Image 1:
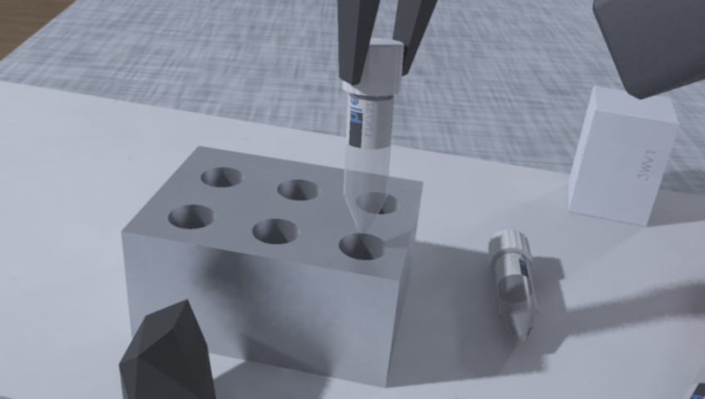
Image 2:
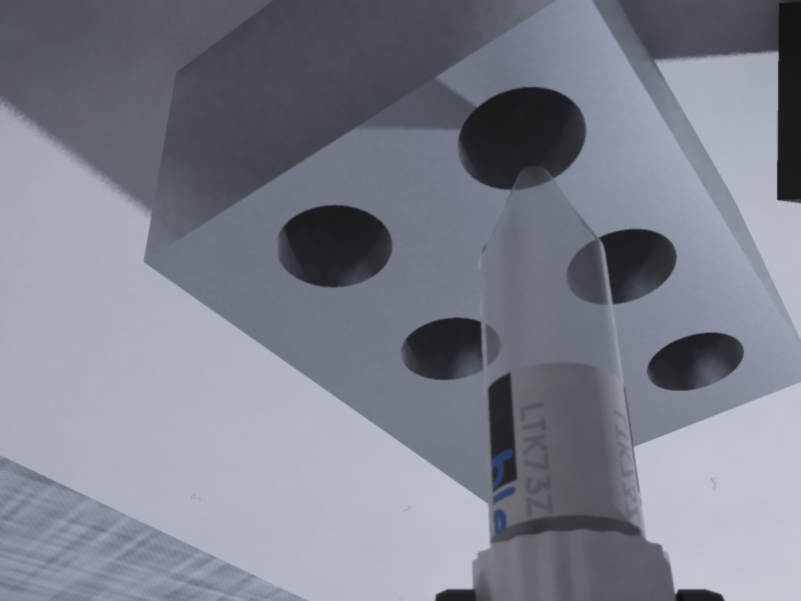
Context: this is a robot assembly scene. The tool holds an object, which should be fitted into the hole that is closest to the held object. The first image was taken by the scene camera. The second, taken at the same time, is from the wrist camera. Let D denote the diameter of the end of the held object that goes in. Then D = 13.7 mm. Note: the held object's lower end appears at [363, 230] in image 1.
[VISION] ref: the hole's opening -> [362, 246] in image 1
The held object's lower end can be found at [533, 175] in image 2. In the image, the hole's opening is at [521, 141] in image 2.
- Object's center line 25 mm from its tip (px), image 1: [367, 155]
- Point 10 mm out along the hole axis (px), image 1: [365, 220]
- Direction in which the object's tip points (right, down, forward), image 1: [-0.05, 0.93, 0.37]
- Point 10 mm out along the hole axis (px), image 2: [535, 196]
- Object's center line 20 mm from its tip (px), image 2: [546, 318]
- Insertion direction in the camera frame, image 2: [-0.07, -0.75, 0.66]
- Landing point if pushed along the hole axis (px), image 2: [524, 142]
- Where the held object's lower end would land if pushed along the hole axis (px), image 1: [361, 246]
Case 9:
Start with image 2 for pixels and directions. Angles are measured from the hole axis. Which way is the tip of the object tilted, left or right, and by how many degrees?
Right, 7 degrees
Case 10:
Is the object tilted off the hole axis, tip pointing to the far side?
No
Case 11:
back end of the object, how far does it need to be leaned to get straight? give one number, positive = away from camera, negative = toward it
-6°
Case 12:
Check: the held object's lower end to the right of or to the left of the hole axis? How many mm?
0.3 mm right
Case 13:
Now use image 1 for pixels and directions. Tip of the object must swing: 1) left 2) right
1
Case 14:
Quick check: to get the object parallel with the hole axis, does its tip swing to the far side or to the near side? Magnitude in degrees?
8° to the far side
